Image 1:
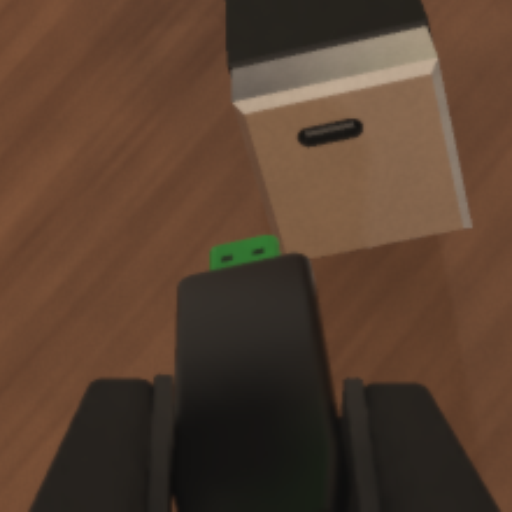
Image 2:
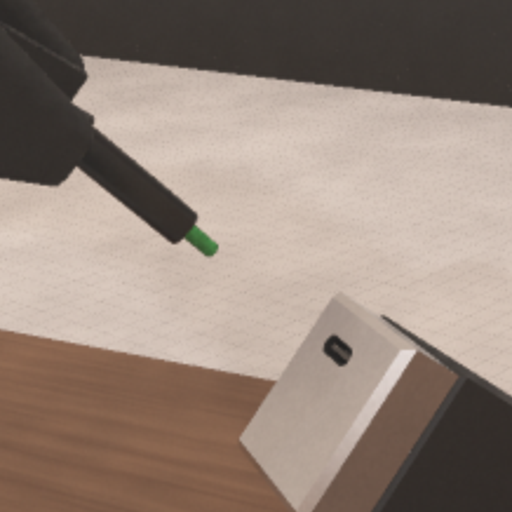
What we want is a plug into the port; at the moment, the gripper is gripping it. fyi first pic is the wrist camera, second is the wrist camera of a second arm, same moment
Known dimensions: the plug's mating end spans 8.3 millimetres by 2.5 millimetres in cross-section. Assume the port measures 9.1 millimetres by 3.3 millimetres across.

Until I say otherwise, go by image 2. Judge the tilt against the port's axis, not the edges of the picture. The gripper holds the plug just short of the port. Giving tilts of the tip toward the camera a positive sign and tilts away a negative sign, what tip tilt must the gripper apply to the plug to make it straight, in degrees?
+3°
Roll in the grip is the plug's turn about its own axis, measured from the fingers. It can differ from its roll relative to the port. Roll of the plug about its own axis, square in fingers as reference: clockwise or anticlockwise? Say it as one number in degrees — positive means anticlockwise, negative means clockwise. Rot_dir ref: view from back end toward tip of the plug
15
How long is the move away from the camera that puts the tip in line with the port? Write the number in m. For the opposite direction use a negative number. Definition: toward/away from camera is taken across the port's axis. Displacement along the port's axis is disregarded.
-0.0118
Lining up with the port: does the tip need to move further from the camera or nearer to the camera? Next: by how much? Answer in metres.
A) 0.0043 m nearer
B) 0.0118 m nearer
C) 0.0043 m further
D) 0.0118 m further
B
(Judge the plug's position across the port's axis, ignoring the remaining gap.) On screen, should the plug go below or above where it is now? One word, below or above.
below
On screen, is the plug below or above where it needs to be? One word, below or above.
above
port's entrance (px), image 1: (330, 132)
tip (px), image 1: (243, 247)
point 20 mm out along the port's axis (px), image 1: (347, 231)
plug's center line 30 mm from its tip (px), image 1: (257, 436)
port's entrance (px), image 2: (337, 350)
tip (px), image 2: (207, 245)
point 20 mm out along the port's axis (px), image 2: (233, 287)
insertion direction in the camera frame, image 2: [0.73, 0.52, 0.45]
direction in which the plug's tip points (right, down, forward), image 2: [0.63, 0.61, 0.48]
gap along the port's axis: 0.0219 m
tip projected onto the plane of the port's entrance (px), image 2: (316, 313)
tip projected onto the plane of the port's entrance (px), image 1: (239, 138)
